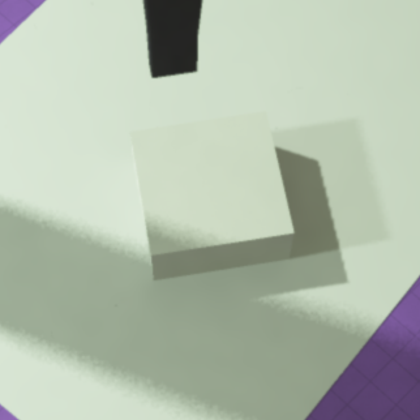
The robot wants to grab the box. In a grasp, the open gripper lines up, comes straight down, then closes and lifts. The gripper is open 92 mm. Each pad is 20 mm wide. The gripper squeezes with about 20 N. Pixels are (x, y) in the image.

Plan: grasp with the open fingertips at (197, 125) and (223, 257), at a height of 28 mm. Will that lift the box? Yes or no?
Yes
